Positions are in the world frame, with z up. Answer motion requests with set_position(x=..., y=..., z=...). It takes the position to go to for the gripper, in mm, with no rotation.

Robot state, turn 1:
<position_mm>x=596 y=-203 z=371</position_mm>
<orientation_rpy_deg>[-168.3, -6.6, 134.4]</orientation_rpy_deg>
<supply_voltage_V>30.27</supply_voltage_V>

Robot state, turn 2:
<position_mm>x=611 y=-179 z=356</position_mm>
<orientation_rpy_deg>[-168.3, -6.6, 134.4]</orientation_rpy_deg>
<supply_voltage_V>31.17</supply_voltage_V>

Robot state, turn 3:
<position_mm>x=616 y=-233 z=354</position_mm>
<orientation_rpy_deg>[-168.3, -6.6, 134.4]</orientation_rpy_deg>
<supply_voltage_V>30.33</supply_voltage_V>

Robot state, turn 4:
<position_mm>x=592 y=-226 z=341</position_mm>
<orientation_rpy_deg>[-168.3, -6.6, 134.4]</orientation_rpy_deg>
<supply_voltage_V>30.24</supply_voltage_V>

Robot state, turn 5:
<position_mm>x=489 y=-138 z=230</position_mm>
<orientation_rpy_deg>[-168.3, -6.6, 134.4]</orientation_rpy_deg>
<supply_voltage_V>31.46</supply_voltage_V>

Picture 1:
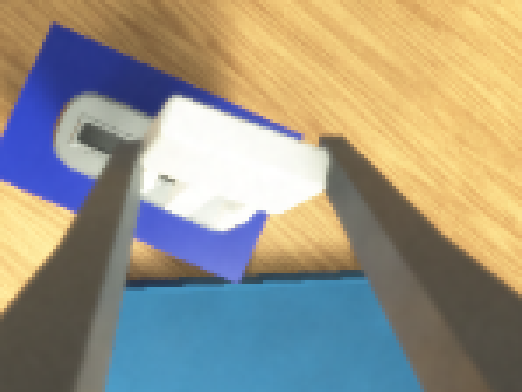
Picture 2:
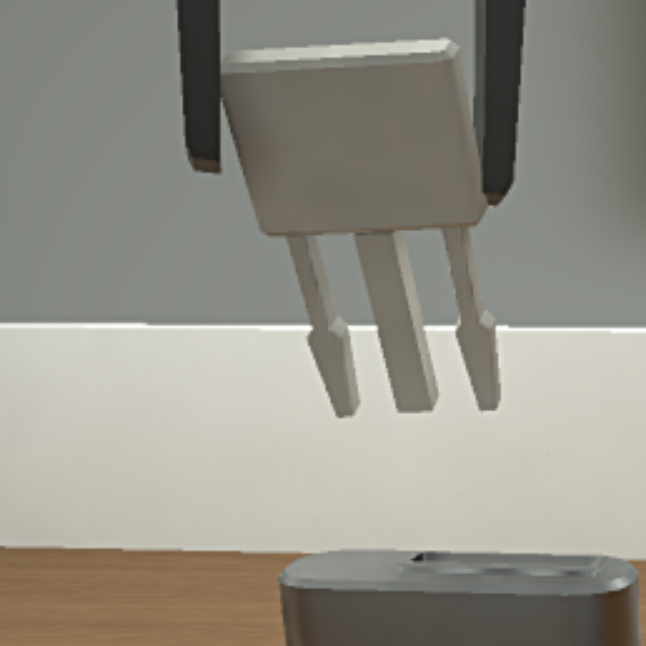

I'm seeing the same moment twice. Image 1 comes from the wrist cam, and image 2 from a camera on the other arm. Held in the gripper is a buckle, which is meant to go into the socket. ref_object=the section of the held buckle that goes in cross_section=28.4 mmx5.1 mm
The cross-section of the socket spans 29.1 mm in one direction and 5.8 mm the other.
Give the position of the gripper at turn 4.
x=592 y=-226 z=341
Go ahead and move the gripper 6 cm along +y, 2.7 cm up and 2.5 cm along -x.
set_position(x=464, y=-78, z=257)
